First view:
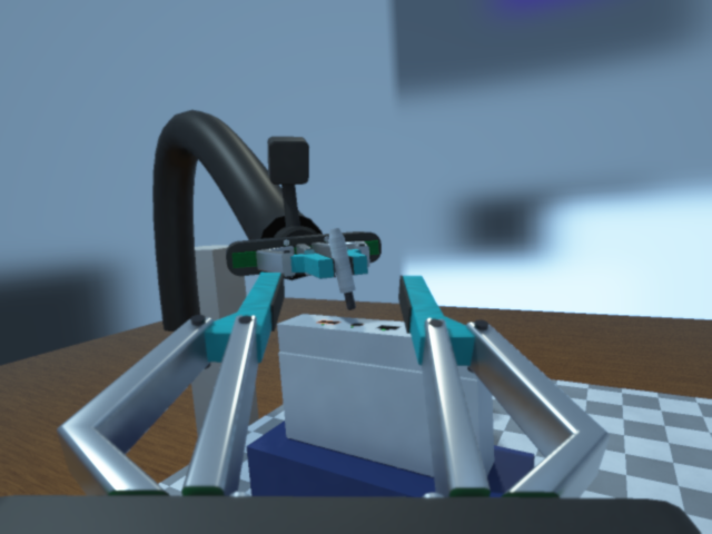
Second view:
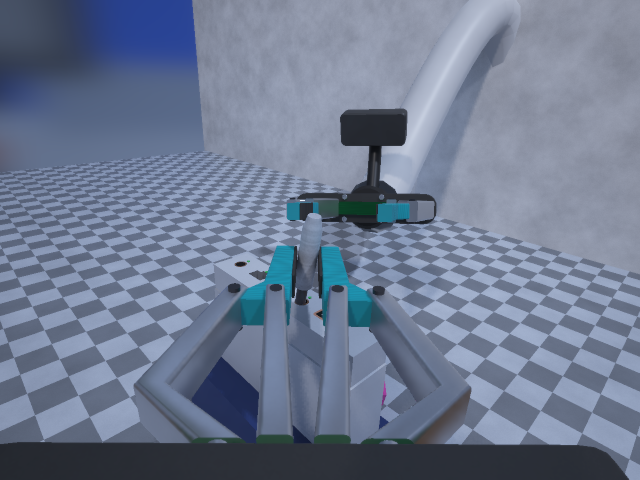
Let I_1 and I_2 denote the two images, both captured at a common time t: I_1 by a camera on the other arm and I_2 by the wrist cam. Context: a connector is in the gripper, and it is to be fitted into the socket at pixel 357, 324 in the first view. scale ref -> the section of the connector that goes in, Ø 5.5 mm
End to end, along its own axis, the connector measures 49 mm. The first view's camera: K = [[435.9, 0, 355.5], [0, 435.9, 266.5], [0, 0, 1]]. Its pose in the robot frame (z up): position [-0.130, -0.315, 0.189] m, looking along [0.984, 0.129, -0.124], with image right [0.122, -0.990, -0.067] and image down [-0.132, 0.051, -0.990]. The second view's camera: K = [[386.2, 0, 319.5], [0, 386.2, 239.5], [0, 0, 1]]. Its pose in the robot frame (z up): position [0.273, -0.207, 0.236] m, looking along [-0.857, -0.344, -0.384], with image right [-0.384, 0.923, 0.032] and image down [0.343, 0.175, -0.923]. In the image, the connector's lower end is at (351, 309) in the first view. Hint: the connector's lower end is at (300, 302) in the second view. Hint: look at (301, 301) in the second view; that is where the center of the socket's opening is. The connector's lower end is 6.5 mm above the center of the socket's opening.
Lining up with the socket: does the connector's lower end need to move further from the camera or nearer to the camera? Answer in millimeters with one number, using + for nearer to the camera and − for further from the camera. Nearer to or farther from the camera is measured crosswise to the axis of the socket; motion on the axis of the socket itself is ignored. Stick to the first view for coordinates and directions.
11.4
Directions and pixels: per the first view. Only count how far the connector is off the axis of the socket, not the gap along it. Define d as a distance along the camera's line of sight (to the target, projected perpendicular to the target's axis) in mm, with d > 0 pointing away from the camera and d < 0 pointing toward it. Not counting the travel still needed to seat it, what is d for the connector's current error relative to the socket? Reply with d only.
11.4
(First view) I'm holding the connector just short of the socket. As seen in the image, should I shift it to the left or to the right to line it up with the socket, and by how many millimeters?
To the right, 2.5 mm
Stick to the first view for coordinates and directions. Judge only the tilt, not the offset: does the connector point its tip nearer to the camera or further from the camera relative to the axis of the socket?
Nearer
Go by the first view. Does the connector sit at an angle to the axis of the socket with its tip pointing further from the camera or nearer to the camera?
Nearer
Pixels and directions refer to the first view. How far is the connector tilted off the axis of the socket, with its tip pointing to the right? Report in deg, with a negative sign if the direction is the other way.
8
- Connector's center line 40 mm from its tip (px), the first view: (337, 243)
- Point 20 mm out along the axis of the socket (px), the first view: (354, 290)
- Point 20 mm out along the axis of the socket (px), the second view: (302, 268)
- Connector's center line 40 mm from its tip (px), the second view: (311, 233)
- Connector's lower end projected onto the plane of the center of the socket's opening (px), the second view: (299, 313)
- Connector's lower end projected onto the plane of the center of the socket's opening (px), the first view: (352, 320)
